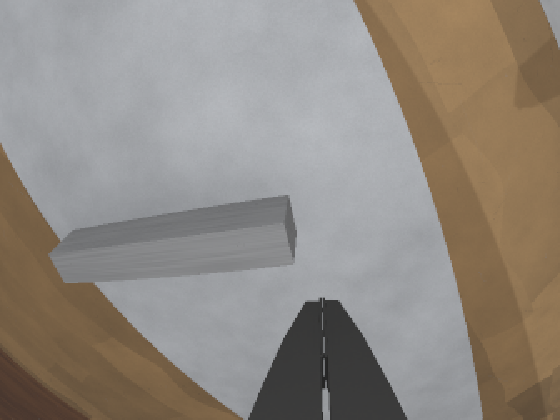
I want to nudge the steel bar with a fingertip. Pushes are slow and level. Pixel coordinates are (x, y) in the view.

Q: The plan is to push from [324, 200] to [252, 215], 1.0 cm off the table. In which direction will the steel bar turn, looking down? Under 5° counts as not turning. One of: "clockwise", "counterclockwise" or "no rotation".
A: no rotation
